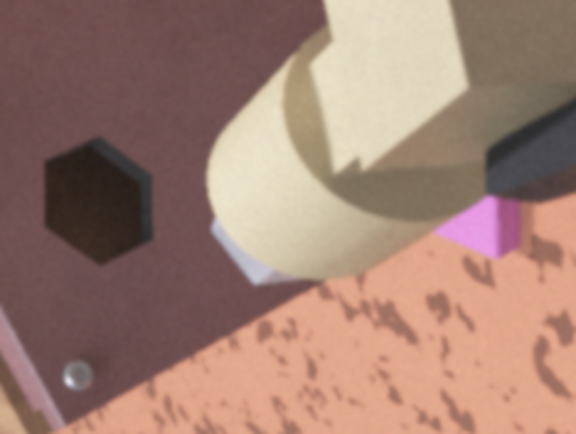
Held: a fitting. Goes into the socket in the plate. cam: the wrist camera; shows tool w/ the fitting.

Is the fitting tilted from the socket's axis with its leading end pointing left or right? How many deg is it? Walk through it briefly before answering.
Leading end at (270, 226)
50 mm back along its center line: (482, 52)
If it were straight, that would be at (504, 98)
The difference has a component of 21.4 px left
At about 8.6 px/mm, that's 21.4 / 8.6 = 2.5 mm
Its tail end leans asin(2.5 / 50) = 3° that way, so its leading end points right
Final answer: Right, 3 degrees
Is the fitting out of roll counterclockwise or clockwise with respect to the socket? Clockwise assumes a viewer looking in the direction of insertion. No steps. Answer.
Clockwise
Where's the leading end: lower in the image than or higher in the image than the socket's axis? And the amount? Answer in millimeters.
Lower, 6.4 mm
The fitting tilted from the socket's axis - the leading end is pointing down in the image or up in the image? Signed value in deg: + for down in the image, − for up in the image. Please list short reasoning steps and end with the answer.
Leading end at (270, 226)
50 mm back along its center line: (482, 52)
If it were straight, that would be at (504, 98)
The difference has a component of 42.2 px up in the image
At about 10.31 px/mm, that's 42.2 / 10.31 = 4.1 mm
Its tail end leans asin(4.1 / 50) = 5° that way, so its leading end points down in the image
Final answer: 5
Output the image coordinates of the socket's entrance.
(99, 201)
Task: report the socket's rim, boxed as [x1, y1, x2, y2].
[44, 138, 153, 263]
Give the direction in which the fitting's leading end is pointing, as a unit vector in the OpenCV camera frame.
[-0.40, 0.10, 0.91]
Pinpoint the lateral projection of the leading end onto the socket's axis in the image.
(151, 159)
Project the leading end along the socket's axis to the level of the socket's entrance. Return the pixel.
(208, 259)
